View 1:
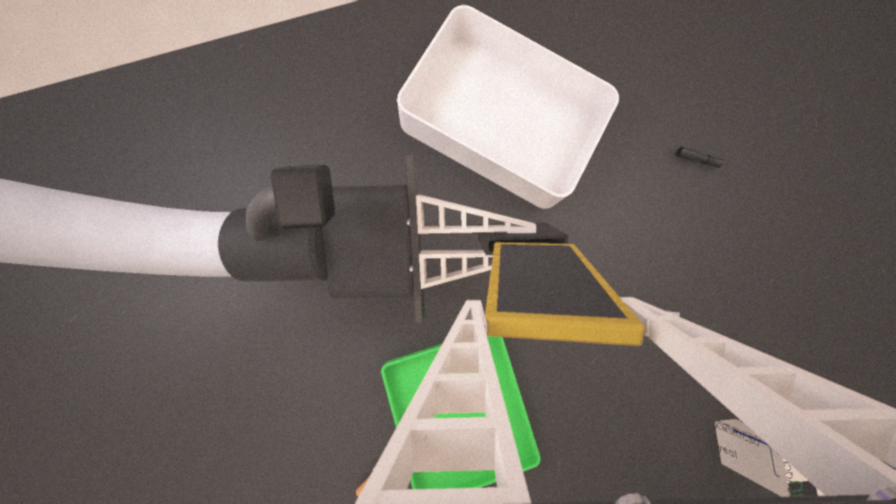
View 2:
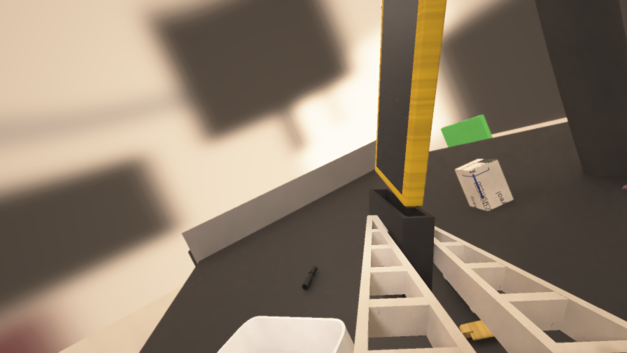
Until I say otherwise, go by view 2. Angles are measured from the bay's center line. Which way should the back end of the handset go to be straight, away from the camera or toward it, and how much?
Away from the camera, 10 degrees.
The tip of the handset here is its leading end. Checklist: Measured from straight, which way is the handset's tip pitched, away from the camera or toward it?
The tip is pitched 10° away from the camera.
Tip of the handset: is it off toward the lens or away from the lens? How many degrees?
Away from the lens, 10°
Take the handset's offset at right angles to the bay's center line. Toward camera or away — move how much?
3.2 mm toward the camera.
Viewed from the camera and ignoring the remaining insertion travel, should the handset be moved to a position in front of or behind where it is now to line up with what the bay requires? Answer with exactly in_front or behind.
in_front
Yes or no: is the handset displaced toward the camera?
No
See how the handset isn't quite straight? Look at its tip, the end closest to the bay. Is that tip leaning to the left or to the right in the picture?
Left
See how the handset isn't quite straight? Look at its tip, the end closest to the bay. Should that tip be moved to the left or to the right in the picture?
Right
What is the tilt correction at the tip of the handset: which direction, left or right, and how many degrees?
Right, 3°
